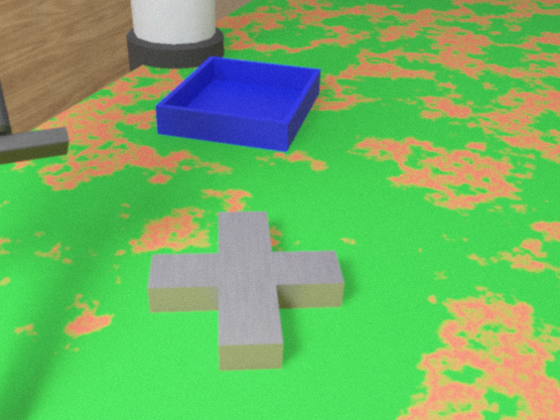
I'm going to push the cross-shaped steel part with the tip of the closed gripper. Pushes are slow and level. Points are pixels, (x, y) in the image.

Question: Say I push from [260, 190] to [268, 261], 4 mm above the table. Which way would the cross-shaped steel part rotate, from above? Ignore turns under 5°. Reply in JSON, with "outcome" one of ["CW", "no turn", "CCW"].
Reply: {"outcome": "CW"}
